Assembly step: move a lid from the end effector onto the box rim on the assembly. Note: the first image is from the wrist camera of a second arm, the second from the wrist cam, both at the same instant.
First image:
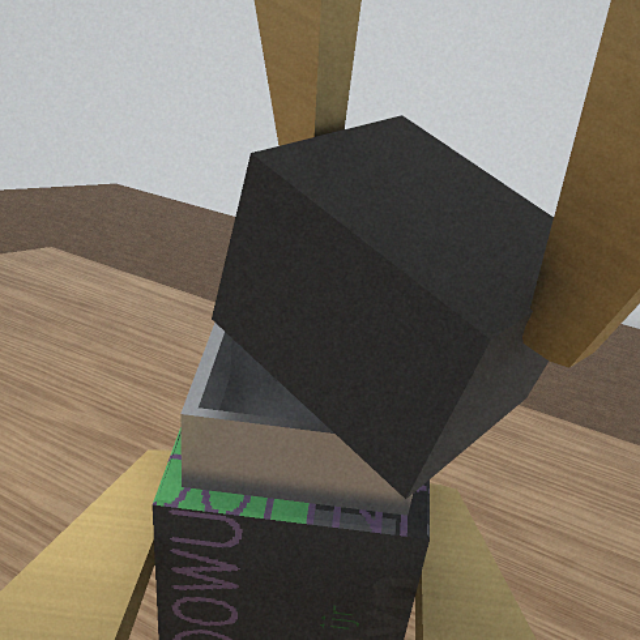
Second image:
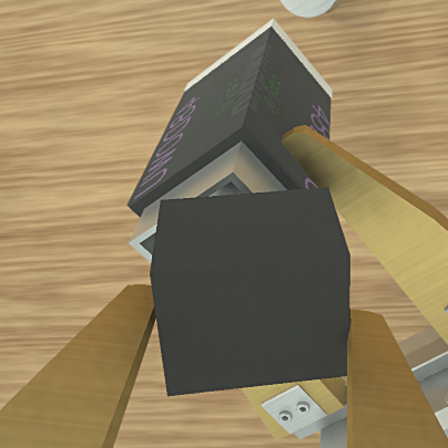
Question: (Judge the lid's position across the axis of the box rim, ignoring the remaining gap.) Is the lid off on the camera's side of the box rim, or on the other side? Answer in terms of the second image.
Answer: the camera's side
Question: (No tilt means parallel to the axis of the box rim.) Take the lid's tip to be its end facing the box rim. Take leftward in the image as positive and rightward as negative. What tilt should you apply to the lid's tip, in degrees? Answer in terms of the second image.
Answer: -9°
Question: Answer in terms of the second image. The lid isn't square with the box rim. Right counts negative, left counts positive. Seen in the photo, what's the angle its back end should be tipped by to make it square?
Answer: 9°
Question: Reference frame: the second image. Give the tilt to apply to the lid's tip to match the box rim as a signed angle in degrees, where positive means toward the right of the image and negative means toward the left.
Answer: +9°
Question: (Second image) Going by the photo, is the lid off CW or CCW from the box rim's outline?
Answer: It's off 37° CW.
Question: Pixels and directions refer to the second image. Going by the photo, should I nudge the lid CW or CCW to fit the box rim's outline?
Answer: Nudge it 37° CCW.
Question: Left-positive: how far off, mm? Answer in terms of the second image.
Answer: -8.5 mm
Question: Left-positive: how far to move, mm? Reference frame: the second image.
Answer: 8.5 mm
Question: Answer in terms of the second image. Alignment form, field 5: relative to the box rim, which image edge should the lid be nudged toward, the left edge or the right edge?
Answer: Left edge
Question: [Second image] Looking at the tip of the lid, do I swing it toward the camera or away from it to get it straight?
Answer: Toward
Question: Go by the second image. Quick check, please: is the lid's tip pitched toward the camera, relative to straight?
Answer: No
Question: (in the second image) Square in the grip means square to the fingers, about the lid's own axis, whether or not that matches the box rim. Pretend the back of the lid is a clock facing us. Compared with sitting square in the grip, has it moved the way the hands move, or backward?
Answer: It has moved backward, 8°.
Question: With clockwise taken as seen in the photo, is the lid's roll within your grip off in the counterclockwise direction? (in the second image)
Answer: Yes
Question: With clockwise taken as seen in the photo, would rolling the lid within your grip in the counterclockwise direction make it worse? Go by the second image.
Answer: Yes
